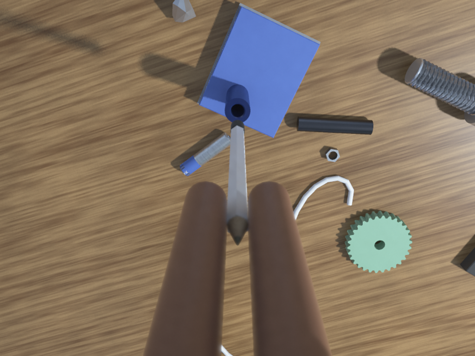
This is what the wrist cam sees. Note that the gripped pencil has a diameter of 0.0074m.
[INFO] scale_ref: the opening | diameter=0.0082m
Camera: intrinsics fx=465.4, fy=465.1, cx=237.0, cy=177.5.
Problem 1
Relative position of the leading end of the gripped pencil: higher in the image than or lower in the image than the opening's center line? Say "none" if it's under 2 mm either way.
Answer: none
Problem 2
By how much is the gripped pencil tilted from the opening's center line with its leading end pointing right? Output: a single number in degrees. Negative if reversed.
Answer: 0
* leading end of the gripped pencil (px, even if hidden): (237, 126)
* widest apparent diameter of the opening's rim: 13 px
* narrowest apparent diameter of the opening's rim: 13 px
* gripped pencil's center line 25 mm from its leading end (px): (237, 138)
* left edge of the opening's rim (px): (230, 110)
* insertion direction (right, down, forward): [0.00, -0.35, 0.94]
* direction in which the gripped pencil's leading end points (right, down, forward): [0.00, -0.35, 0.94]
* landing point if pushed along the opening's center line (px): (237, 111)
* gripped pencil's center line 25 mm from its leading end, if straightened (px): (237, 138)
